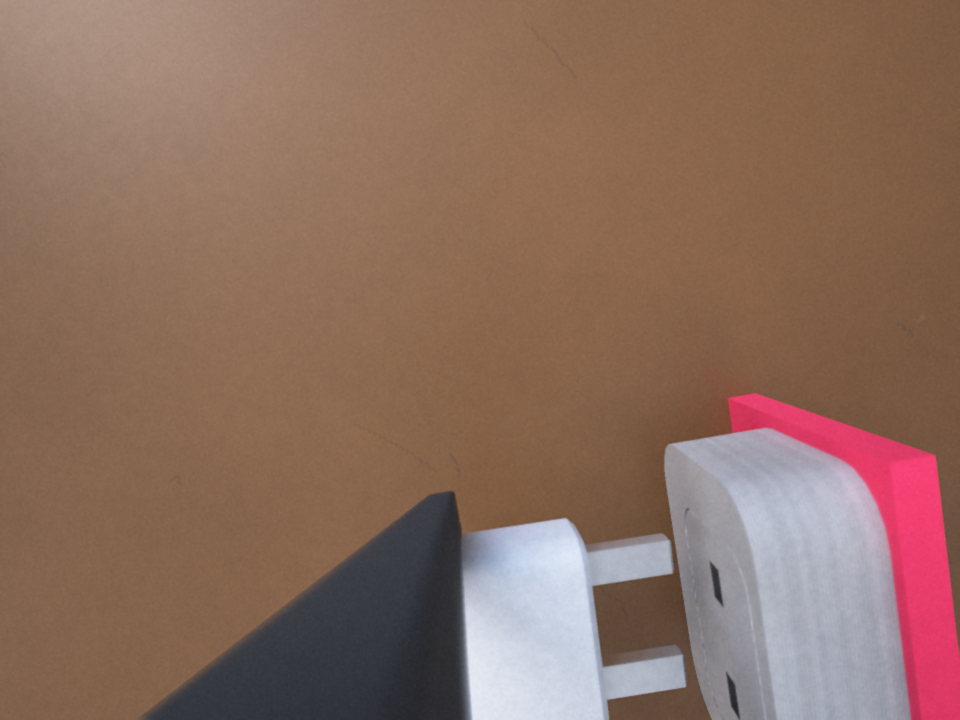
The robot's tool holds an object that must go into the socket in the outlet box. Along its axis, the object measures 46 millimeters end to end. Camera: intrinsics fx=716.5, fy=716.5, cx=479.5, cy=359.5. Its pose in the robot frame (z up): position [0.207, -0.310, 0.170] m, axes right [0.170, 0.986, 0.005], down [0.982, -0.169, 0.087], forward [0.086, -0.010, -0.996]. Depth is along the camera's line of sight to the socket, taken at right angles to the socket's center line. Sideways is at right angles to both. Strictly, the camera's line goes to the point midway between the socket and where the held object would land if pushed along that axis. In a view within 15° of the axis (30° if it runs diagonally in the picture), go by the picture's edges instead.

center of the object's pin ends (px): x=676, y=609
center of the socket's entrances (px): x=724, y=640
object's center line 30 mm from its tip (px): x=518, y=634
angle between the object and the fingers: 88°
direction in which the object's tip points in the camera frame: [0.99, -0.14, 0.03]
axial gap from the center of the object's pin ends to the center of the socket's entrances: 7.8 mm
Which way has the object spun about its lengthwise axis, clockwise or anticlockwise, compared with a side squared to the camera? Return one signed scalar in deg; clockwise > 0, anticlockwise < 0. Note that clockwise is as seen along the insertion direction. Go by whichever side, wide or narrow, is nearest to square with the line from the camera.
26
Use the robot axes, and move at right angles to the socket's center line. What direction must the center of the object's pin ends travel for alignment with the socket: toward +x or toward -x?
+x
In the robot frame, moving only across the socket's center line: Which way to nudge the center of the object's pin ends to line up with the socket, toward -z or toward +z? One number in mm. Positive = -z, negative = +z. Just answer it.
-1.0
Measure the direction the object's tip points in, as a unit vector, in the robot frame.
[0.03, 1.00, -0.04]
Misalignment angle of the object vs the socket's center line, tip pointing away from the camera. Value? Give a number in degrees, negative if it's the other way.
3
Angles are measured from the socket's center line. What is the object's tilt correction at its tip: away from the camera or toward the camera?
The tip needs 3° toward the camera.
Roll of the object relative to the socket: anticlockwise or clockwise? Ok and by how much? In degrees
0°
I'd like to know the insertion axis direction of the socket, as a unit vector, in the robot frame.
[0.00, 1.00, 0.00]
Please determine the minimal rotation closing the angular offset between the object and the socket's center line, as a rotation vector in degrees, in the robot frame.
[2, 0, 2]
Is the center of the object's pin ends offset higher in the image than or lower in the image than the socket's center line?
higher
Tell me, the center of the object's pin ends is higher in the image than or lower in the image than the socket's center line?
higher
